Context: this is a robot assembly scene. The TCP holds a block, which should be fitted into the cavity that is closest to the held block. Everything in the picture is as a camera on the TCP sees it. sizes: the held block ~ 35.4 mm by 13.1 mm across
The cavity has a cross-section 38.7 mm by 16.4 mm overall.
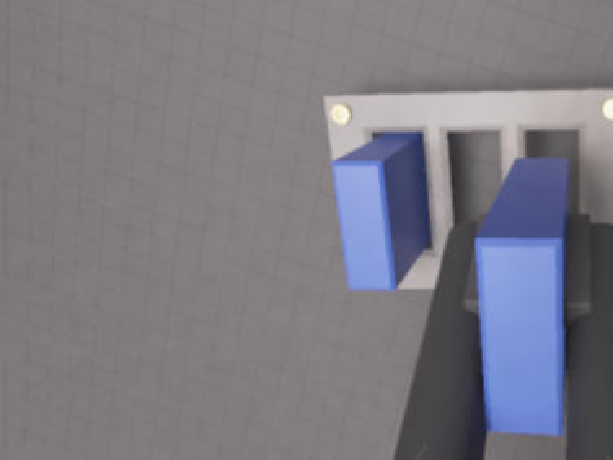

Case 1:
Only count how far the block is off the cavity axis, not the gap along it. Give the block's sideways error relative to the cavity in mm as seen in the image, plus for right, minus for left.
-1.1 mm

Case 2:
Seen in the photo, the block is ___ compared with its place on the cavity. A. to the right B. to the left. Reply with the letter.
B

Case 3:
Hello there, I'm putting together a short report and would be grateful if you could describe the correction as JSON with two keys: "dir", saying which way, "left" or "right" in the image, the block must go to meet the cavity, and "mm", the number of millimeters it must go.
{"dir": "right", "mm": 1.1}
